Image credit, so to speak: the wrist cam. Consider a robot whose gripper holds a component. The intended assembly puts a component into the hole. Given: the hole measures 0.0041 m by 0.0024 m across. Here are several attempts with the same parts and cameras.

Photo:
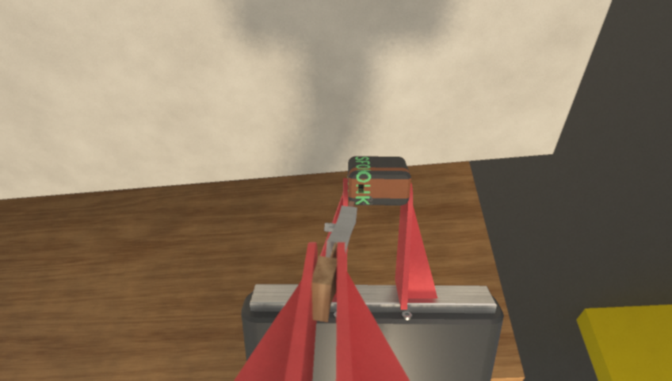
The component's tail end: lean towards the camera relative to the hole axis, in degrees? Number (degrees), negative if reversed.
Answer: 9.2
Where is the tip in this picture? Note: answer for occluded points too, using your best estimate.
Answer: (351, 205)
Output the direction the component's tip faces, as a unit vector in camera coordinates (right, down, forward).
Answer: [0.15, -0.29, 0.94]

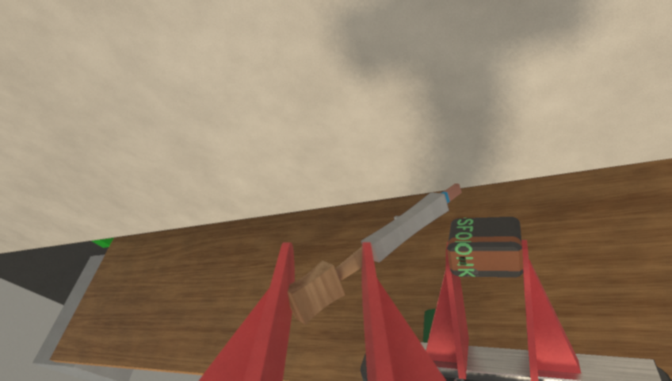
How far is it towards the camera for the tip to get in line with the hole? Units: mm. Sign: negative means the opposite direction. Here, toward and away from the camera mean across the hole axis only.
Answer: -32.4
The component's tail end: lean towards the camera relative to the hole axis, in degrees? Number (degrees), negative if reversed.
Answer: -8.2
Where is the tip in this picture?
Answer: (458, 187)
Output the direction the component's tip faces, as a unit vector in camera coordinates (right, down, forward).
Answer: [0.76, -0.45, 0.48]

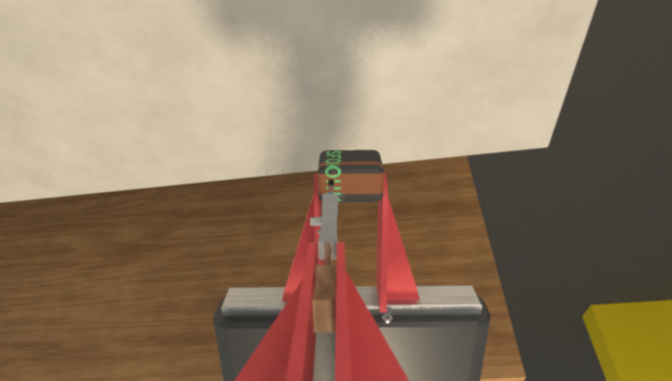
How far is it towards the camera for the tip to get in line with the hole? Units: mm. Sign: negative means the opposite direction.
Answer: 0.0
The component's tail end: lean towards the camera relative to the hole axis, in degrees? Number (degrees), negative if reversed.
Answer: 0.0
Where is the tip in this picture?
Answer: (330, 189)
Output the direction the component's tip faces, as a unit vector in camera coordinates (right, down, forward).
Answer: [0.01, -0.43, 0.90]

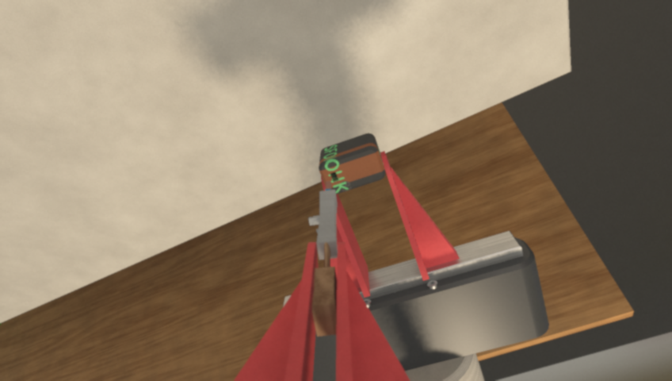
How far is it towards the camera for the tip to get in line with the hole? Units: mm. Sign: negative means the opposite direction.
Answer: -4.1
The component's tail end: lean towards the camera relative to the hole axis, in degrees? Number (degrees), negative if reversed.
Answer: -2.6
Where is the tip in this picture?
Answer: (328, 185)
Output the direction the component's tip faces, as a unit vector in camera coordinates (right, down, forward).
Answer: [-0.01, -0.47, 0.88]

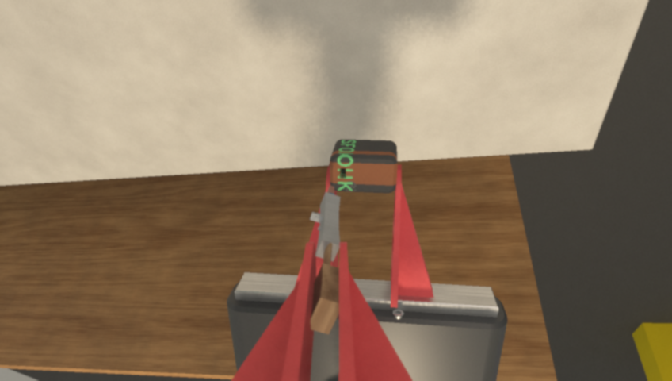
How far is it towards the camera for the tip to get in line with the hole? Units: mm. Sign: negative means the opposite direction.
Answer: 5.5
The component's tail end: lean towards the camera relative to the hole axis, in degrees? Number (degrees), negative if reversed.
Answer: 1.9
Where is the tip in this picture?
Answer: (330, 189)
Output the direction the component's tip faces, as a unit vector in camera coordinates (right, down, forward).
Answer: [0.01, -0.43, 0.90]

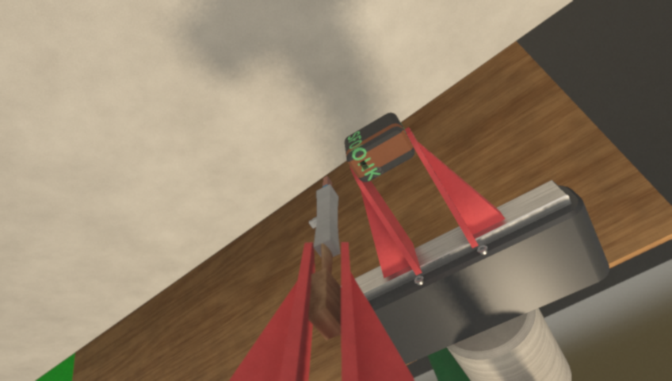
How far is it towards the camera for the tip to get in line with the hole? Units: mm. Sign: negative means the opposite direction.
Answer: -3.3
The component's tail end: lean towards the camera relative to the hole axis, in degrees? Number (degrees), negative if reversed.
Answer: -1.4
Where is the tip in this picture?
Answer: (327, 180)
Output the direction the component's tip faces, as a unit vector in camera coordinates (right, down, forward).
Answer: [-0.01, -0.52, 0.86]

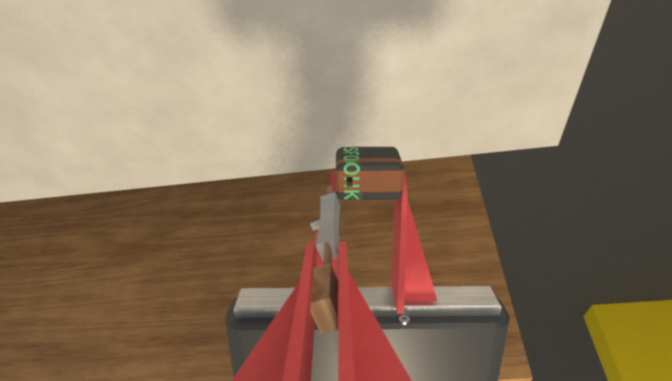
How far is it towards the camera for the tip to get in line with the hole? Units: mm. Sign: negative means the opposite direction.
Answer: 3.0
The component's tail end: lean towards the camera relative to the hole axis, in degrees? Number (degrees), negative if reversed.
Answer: 0.0
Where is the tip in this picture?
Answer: (330, 189)
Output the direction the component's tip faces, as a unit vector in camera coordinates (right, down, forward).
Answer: [0.01, -0.43, 0.90]

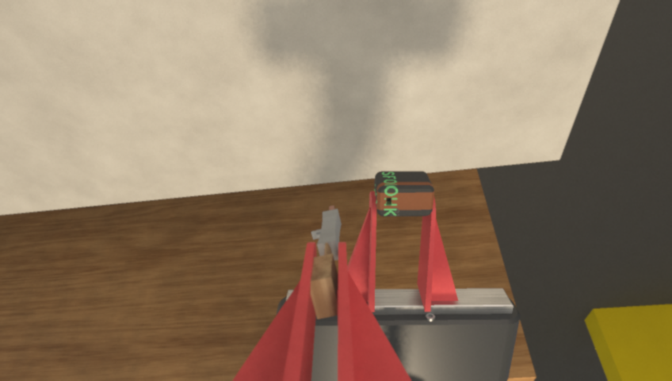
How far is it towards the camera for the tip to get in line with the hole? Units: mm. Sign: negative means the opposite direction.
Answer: -13.8
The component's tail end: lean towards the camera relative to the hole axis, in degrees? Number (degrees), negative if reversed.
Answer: 10.6
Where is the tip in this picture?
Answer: (332, 210)
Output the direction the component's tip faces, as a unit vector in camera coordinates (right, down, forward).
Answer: [0.02, -0.25, 0.97]
